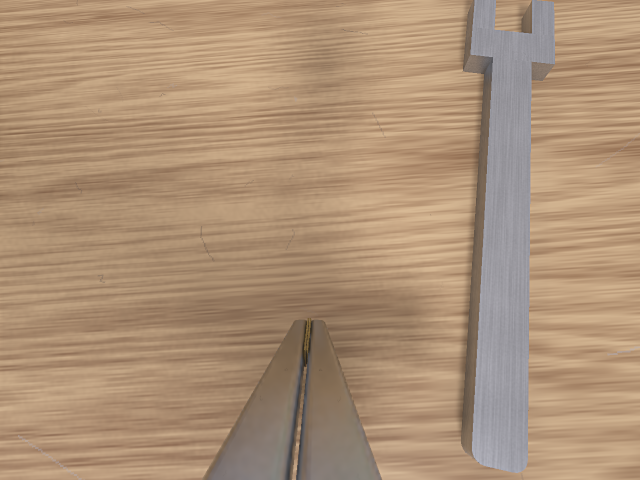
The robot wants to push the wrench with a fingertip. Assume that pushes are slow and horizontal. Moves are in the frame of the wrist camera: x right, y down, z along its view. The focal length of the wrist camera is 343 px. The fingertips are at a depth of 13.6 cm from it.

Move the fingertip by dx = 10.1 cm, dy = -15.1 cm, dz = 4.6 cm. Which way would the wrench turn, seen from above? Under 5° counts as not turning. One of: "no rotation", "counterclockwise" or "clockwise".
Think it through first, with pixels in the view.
The push goes from (309, 326) to (502, 19).
In the view, it goes mostly up.
The center of mass is at (503, 166).
The push's line passes left of the center of mass.
Pushing up, left of the center of mass, turns it clockwise.
Answer: clockwise

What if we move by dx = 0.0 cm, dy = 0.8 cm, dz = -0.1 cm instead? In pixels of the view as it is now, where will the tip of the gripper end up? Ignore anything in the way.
(309, 348)

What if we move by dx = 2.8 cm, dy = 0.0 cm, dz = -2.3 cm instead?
(393, 344)

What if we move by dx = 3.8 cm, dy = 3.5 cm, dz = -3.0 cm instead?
(431, 465)

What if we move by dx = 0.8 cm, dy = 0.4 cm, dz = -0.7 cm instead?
(329, 340)
